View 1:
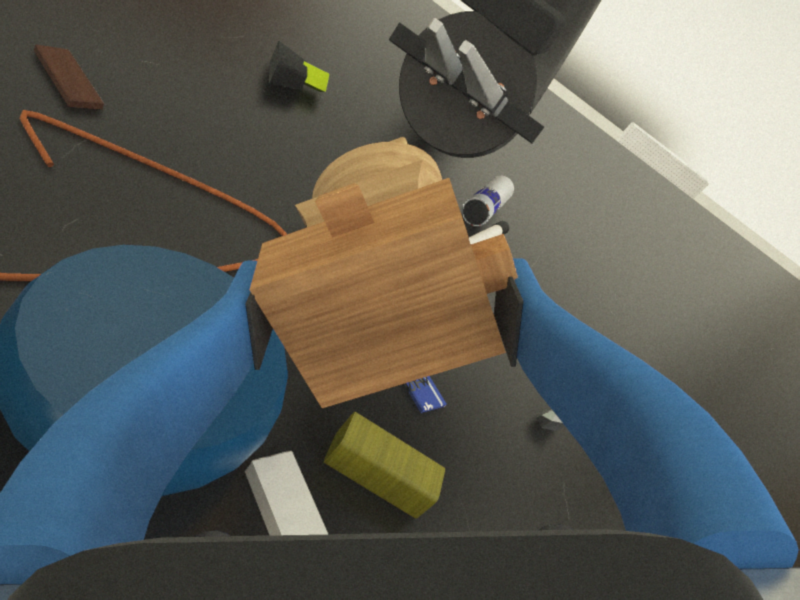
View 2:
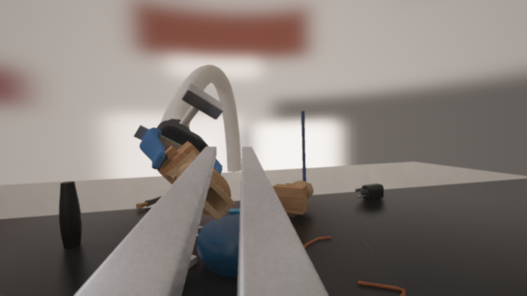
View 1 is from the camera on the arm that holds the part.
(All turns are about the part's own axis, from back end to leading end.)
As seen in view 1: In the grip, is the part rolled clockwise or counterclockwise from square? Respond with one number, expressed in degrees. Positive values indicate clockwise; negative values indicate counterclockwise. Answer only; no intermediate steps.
-20
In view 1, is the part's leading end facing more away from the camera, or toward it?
Away
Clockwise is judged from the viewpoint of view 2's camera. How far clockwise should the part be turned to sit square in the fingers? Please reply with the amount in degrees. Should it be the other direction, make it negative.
-20
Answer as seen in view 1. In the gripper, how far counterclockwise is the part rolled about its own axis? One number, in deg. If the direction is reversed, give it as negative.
20
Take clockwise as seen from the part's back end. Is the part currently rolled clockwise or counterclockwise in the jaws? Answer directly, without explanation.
Counterclockwise
